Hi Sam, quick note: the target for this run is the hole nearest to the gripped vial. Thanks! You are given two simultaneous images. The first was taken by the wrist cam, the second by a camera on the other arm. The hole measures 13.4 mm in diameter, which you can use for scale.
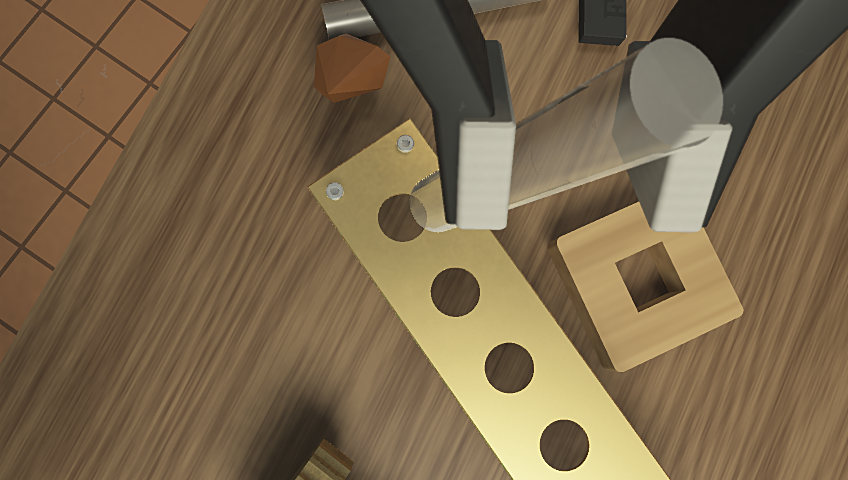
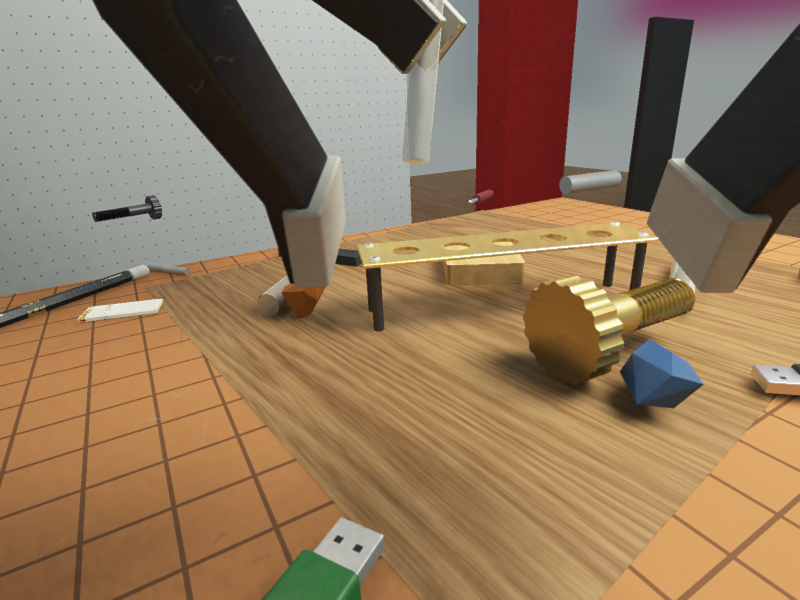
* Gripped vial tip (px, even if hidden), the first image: [435, 204]
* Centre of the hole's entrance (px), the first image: [402, 217]
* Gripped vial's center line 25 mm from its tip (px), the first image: [483, 182]
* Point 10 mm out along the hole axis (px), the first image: [403, 211]
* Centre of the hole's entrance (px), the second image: [406, 250]
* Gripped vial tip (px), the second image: [415, 162]
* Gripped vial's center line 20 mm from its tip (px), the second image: [419, 115]
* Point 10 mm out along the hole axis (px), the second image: [405, 229]
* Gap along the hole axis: 39.9 mm
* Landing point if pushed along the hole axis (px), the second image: [418, 247]
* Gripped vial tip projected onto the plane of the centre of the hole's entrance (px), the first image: [423, 231]
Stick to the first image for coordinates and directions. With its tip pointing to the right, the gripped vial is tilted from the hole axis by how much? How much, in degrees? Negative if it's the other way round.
-15.6
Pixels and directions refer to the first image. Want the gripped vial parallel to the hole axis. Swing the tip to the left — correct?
No
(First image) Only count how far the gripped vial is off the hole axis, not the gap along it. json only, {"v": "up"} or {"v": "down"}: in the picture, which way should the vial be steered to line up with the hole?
{"v": "up"}
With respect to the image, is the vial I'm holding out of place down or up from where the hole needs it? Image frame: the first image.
down
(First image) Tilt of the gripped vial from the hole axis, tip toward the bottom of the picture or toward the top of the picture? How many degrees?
0.7 deg up
